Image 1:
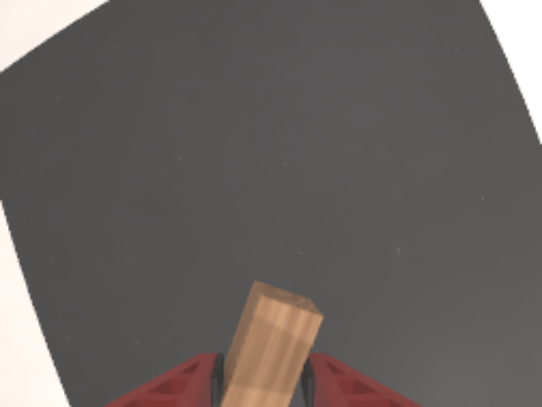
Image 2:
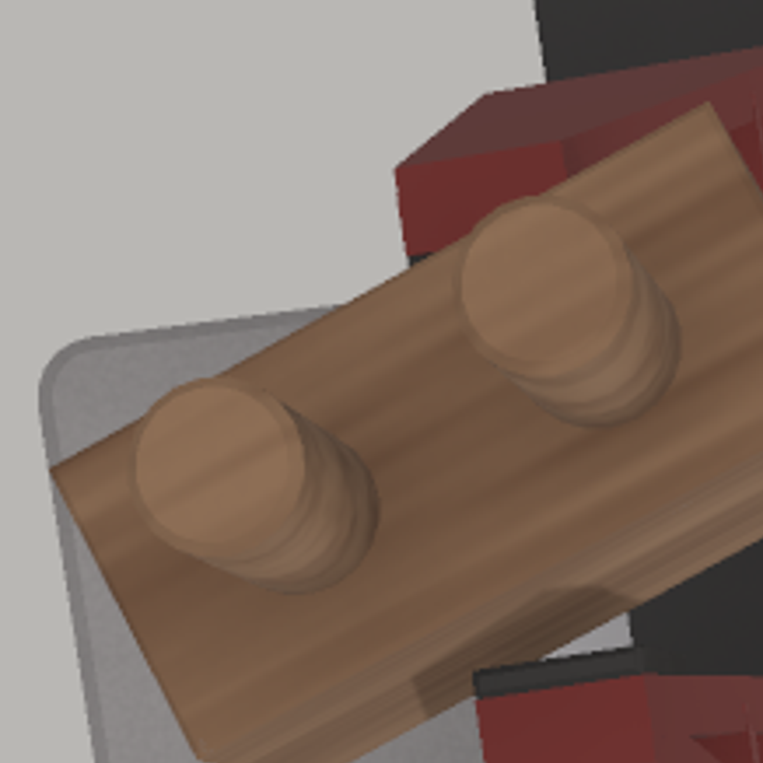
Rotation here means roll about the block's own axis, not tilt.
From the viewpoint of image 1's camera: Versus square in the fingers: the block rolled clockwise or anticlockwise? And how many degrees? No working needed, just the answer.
20 degrees clockwise

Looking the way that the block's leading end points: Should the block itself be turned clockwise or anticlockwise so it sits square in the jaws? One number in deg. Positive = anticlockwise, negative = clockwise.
+20

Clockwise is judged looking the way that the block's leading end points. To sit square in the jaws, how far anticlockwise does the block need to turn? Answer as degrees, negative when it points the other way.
+20

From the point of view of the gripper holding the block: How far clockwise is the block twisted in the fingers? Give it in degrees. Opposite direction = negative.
+20
